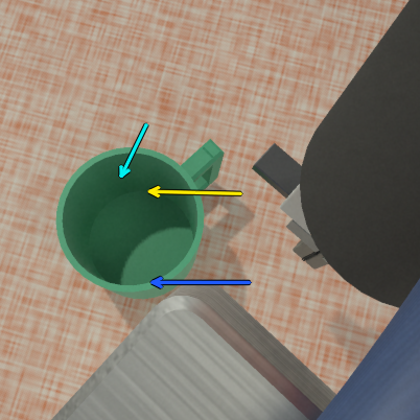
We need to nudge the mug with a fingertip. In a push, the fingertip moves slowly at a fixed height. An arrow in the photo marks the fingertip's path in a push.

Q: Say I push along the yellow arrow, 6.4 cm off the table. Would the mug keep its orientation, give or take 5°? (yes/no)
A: no
